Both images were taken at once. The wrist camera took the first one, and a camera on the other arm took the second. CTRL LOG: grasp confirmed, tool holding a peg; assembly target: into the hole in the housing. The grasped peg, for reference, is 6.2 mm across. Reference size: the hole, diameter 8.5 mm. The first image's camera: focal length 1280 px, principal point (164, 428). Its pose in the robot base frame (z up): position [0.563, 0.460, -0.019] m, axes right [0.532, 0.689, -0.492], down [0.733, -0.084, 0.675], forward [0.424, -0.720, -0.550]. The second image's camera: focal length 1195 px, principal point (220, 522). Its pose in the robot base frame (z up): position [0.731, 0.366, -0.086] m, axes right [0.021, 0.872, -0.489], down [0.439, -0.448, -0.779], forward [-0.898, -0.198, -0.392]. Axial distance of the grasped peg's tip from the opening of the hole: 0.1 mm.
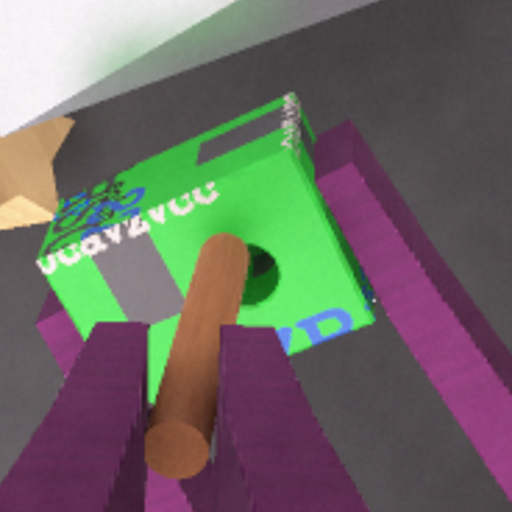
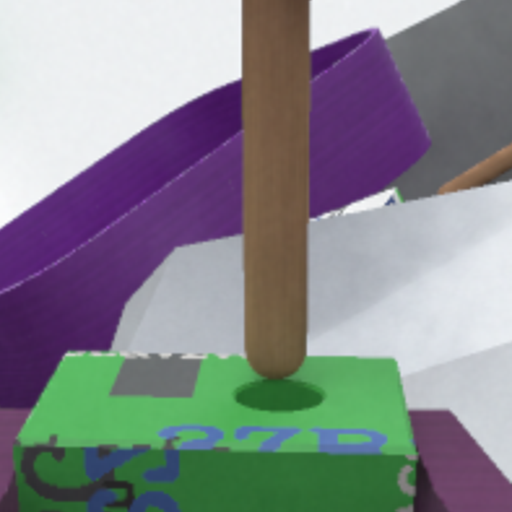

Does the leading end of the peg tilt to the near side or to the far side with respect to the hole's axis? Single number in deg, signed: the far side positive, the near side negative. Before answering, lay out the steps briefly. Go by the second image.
If it were straight, the peg would be seen about 71° from end-on
It's seen about 75° from end-on
Its tail end leans 75 - 71 = 4° to the far side, so its leading end points to the near side
=> -4
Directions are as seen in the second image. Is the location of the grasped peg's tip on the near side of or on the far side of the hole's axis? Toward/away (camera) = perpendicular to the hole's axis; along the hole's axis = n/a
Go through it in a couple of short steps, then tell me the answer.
The second image: leading end at (275, 378), hole at (279, 394)
The first image: leading end at (226, 248), hole at (245, 276)
Let g be the gap along the axis, d the offset away from the second image's camera, and s the offset to the right in the second image
s ≈ -0.4 mm
In the second image it looks 1.7 mm out along the axis: 0.94 g + 0.34 d = 1.7
In the first image it looks -3.2 mm out along the axis: 0.45 g - 0.77 d - 0.46 s = -3.2
Solving: g = 0.2 mm, d = 4.5 mm
=> Far side
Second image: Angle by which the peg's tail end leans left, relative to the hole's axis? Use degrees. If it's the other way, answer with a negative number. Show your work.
Leading end at (275, 378)
30 mm back along its center line: (276, 54)
If it were straight, that would be at (281, 55)
The difference has a component of 5.6 px left
At about 11.22 px/mm, that's 5.6 / 11.22 = 0.5 mm
Its tail end leans asin(0.5 / 30) = 1° that way, so its leading end points right
=> 1
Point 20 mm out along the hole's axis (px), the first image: (237, 357)
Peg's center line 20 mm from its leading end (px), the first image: (208, 319)
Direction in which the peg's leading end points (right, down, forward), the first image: [0.14, -0.50, 0.85]
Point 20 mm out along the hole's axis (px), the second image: (283, 182)
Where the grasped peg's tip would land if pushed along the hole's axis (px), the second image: (275, 379)
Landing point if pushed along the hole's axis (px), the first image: (226, 248)
